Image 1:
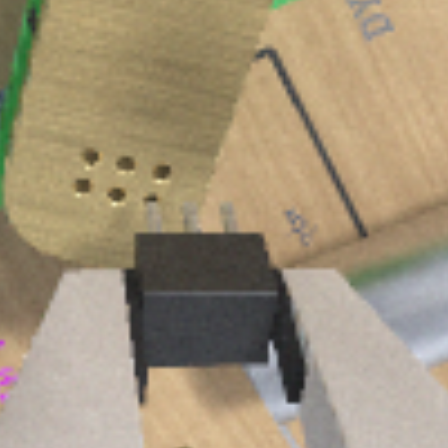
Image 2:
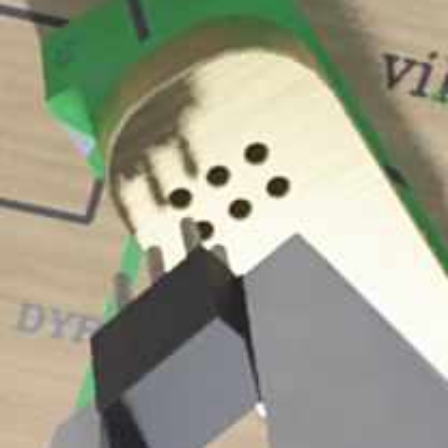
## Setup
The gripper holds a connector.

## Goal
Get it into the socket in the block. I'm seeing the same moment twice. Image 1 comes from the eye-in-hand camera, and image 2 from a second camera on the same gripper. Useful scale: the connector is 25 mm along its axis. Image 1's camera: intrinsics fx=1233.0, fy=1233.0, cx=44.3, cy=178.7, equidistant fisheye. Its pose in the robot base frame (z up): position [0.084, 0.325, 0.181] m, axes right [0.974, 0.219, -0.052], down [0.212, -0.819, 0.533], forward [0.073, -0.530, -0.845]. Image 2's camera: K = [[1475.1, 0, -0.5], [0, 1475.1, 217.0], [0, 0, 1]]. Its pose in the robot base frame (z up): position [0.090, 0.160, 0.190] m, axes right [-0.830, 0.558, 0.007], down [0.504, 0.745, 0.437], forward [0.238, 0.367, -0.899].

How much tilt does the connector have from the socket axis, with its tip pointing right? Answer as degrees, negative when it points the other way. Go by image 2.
2
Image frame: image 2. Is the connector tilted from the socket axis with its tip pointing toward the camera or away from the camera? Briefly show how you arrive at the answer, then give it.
If it were straight, the connector would be seen about 29° from end-on
It's seen about 32° from end-on
Its rear end leans 32 - 29 = 3° away from the camera, so its tip points toward the camera
=> toward
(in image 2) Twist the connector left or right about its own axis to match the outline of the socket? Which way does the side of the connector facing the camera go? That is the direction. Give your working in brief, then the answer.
Across its tip, its midline runs from (132, 296) to (207, 233)
Matched to the socket, that would run from (126, 289) to (214, 240)
So it's rolled about 13° left
=> right
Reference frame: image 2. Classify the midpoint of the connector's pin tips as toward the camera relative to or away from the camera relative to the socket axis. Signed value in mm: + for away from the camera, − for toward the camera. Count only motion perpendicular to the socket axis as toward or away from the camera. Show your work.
Image 2: tip at (169, 265), socket at (229, 193)
Image 1: tip at (187, 223), socket at (121, 180)
Let g be the gap along the axis, d the offset away from image 2's camera, and s the offset to the right in image 2
s ≈ -8.8 mm
In image 2 it looks 5.5 mm out along the axis: 0.45 g + 0.89 d + 0.05 s = 5.5
In image 1 it looks 5.7 mm out along the axis: 0.53 g - 0.73 d - 0.43 s = 5.7
Solving: g = 7.5 mm, d = 2.9 mm
=> 2.9
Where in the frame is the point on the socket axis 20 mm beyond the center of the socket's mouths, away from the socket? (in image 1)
(121, 265)
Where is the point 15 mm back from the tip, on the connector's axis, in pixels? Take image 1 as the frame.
(199, 285)
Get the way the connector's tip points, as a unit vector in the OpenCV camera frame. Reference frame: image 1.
[0.00, -0.50, 0.87]
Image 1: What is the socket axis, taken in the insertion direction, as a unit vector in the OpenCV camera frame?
[0.05, -0.53, 0.84]
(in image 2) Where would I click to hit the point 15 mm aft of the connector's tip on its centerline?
(184, 340)
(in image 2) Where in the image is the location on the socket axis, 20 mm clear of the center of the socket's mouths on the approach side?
(257, 274)
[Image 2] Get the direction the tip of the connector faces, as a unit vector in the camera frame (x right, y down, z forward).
[0.00, -0.50, 0.87]
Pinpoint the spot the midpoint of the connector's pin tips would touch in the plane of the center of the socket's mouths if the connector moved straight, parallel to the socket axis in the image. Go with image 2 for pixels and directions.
(162, 235)
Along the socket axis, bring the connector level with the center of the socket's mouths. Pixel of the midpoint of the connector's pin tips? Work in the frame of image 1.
(185, 193)
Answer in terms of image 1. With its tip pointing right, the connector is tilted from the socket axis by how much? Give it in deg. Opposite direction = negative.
-3
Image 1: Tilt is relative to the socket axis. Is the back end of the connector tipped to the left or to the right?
right
